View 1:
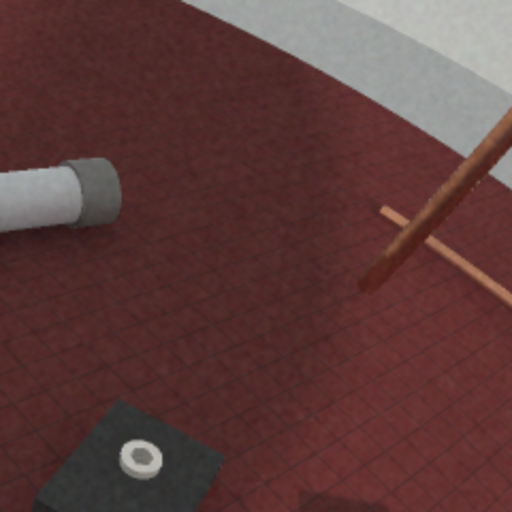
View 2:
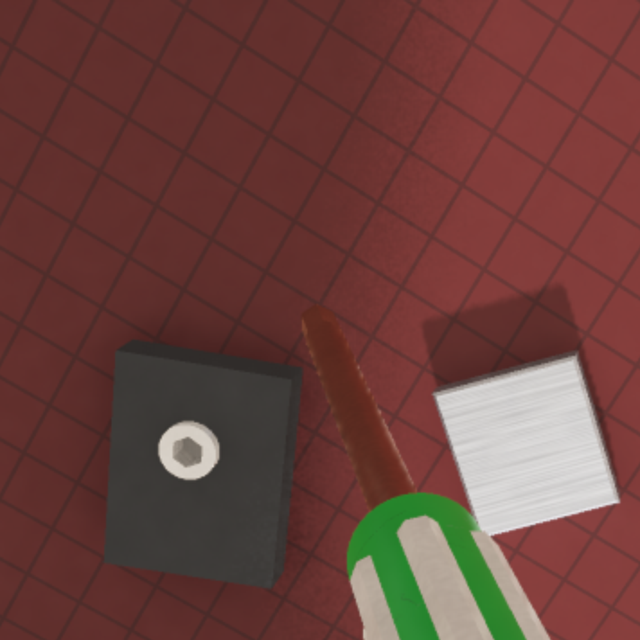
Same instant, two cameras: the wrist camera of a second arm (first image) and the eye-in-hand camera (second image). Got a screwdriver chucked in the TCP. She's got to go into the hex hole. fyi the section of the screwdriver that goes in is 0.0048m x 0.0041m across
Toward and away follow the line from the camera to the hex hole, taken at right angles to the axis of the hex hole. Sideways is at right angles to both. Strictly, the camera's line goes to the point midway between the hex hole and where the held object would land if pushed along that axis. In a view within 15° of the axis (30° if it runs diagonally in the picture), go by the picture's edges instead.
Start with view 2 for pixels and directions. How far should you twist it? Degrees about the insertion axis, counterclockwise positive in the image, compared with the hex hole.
-10.1

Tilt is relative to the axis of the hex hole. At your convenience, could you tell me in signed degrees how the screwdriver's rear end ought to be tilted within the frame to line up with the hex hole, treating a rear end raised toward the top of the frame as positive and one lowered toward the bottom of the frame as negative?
+2.8°

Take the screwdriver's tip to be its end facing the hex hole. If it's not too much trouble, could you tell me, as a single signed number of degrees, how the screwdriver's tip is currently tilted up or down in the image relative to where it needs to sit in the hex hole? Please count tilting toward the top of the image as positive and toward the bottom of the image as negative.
+2.8°

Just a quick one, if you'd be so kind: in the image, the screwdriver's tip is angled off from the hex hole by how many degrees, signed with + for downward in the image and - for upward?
-2.8°

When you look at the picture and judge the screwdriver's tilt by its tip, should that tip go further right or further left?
The tip should go further right.

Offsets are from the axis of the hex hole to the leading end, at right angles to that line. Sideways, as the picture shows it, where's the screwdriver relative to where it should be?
Too far right

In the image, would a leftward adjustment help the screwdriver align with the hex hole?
Yes

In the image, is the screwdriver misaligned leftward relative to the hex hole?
No

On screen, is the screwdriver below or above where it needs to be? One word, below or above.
above

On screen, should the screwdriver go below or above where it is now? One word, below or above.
below

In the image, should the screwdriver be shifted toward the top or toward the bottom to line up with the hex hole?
Toward the bottom
